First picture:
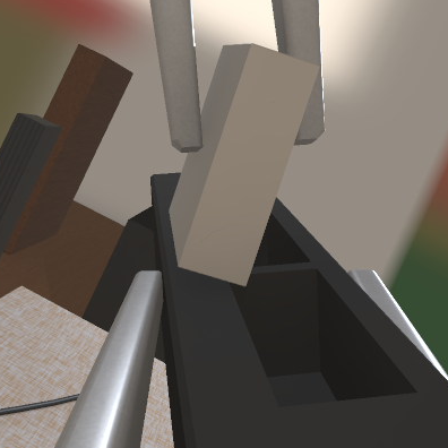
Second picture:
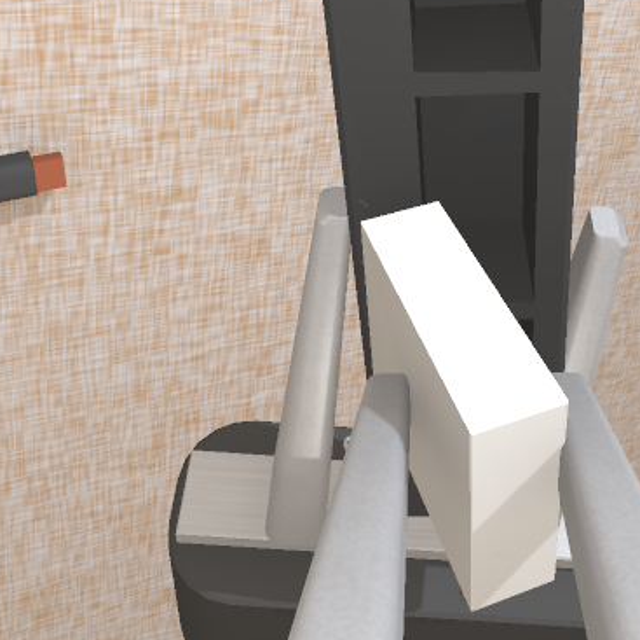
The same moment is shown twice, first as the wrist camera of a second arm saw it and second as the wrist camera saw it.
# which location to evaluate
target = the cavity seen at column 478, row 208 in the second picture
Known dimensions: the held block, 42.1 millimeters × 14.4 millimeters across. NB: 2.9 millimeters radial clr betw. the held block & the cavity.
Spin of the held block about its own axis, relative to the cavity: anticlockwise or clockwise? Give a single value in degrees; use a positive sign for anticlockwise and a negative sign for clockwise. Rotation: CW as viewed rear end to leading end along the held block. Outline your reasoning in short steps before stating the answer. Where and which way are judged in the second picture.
Across its leading end, its midline runs from (367, 309) to (440, 288)
Matched to the cavity, that would run from (367, 310) to (440, 288)
So it's rolled about 1° clockwise
Answer: -1

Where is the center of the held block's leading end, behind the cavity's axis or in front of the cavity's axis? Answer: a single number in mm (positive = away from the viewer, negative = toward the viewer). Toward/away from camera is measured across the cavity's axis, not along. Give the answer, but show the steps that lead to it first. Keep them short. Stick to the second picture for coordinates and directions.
The second picture: leading end at (404, 299), cavity at (478, 208)
The first picture: leading end at (201, 243), cavity at (247, 232)
Let g be the gap along the axis, d the offset away from the second picture's camera, and s the offset to the right in the second picture
s ≈ -14.0 mm
In the second picture it looks 15.8 mm out along the axis: 0.64 g + 0.77 d + 0.05 s = 15.8
In the first picture it looks -2.3 mm out along the axis: 0.95 g - 0.31 d + 0.05 s = -2.3
Solving: g = 4.2 mm, d = 18.0 mm
Answer: 18.0

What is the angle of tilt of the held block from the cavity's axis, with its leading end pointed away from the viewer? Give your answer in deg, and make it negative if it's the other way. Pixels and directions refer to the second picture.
1

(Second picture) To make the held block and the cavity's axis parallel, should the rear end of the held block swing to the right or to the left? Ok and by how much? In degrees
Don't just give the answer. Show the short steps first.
Leading end at (404, 299)
30 mm back along its center line: (469, 423)
If it were straight, that would be at (401, 436)
The difference has a component of 68.5 px to the right
At about 6.29 px/mm, that's 68.5 / 6.29 = 10.9 mm
Its rear end leans asin(10.9 / 30) = 21° that way, so its leading end points to the left
Answer: Left, 21 deg

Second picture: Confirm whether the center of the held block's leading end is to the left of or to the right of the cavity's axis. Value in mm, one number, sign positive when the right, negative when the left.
-14.0

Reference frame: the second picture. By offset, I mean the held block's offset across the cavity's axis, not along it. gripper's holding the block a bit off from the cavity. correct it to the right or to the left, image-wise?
to the right

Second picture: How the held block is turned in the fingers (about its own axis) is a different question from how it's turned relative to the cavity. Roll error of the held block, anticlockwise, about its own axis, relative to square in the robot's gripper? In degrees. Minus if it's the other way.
0
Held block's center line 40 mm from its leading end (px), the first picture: (255, 82)
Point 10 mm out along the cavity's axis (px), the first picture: (246, 196)
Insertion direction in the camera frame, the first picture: [0.05, 0.99, 0.09]
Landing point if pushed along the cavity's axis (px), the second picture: (404, 283)
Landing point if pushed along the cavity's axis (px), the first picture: (202, 261)

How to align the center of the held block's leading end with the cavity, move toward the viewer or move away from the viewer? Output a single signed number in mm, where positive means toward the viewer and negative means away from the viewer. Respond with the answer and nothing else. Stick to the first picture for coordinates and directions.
-19.6

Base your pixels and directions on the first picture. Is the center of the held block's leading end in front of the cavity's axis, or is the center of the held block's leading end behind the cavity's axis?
In front
